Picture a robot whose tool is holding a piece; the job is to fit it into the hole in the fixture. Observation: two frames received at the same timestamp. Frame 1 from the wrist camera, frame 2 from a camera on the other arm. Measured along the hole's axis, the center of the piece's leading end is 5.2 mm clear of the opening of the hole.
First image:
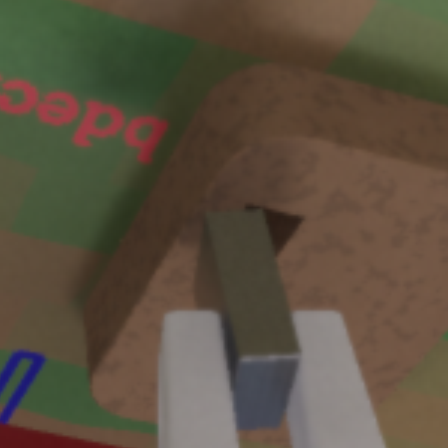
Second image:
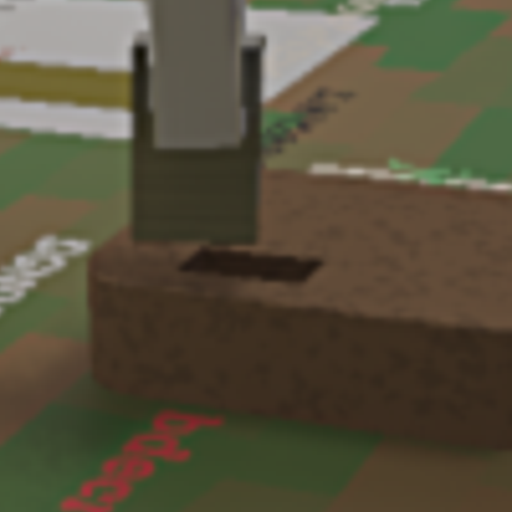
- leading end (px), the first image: (225, 248)
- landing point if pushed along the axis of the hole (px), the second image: (196, 279)

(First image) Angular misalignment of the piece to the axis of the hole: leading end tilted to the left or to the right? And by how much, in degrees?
left, 2°

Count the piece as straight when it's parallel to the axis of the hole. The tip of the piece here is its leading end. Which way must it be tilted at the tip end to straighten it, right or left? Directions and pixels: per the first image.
right
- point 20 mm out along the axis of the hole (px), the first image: (273, 373)
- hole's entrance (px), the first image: (248, 251)
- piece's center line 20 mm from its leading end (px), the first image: (257, 380)
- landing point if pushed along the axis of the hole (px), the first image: (220, 218)

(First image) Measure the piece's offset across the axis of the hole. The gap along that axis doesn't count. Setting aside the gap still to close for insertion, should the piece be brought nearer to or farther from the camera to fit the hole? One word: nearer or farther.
farther

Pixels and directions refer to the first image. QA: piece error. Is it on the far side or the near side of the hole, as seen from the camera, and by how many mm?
Near side, 7 mm
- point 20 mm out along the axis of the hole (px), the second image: (249, 94)

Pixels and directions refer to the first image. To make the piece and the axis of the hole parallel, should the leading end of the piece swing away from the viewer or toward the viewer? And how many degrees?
away, 3°

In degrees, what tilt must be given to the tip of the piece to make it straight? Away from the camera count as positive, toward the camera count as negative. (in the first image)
+3°

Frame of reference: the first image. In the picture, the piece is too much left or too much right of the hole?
Too much left

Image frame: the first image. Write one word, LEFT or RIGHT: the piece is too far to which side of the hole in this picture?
LEFT
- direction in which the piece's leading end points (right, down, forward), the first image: [-0.07, -0.77, 0.63]
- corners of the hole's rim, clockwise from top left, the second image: (175, 269), (202, 246), (326, 260), (302, 285)
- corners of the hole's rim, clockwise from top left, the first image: (247, 203), (305, 217), (250, 295), (194, 283)
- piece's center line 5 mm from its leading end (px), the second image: (196, 192)

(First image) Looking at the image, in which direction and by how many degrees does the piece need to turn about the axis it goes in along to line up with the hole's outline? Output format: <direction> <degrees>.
clockwise 19

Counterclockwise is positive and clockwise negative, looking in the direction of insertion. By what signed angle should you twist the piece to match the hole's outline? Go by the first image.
-19°
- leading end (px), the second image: (195, 235)
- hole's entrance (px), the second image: (250, 265)
